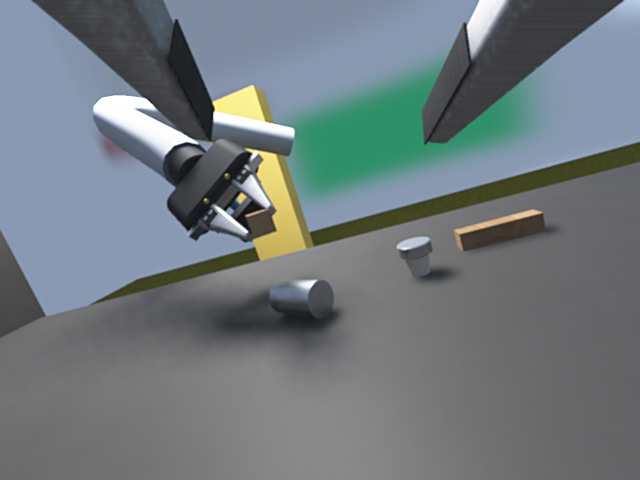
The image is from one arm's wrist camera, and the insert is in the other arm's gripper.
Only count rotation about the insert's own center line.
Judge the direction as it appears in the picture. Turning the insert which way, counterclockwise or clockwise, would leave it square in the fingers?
Counterclockwise
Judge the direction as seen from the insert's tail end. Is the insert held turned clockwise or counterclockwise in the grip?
Counterclockwise
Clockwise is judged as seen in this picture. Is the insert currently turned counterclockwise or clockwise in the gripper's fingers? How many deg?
Clockwise, 32°
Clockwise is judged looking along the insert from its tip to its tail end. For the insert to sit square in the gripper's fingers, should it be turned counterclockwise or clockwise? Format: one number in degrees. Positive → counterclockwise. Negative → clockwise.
+32
